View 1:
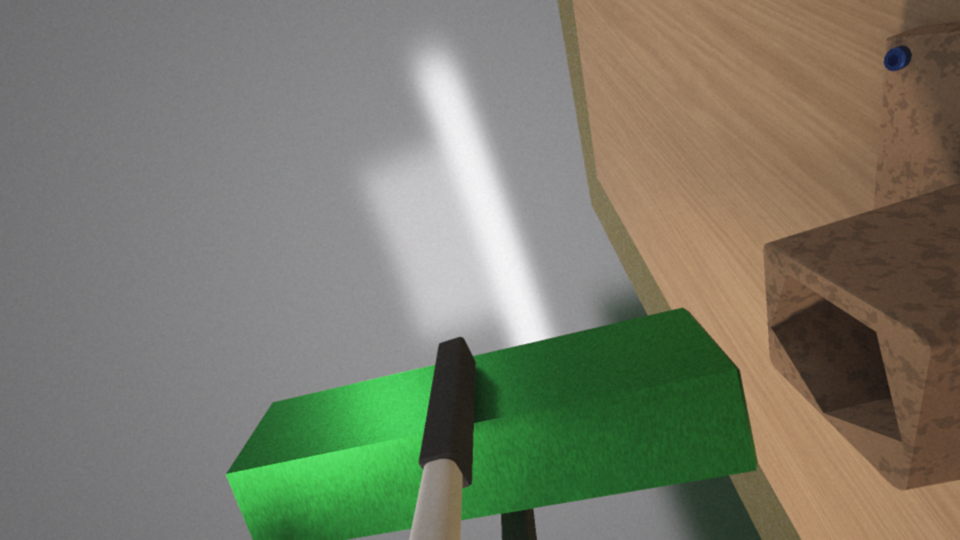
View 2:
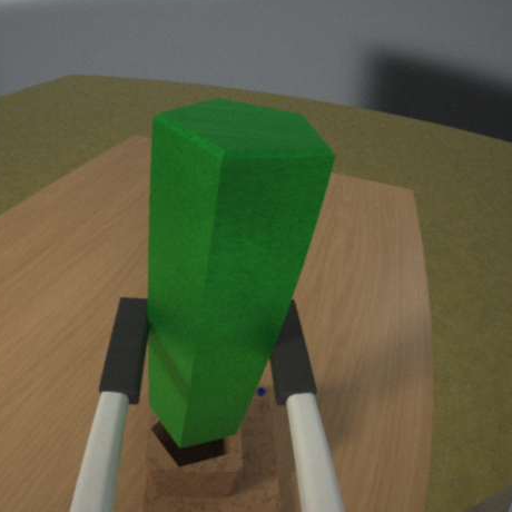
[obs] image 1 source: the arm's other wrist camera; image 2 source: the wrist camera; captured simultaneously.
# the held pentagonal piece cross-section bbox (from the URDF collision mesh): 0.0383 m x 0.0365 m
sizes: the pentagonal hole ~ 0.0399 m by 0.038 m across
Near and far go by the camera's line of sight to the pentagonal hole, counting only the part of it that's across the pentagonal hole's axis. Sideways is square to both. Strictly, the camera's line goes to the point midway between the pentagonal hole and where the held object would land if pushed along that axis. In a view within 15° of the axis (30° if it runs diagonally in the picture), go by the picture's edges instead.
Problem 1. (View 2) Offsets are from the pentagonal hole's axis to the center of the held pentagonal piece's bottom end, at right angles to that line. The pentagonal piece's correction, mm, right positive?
-0.9 mm
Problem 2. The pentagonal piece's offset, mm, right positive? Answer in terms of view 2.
0.9 mm
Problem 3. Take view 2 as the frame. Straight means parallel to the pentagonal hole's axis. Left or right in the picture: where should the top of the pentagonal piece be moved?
Left
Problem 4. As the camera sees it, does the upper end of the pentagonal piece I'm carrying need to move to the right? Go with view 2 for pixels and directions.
No
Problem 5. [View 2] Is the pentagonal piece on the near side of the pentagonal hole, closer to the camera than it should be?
Yes
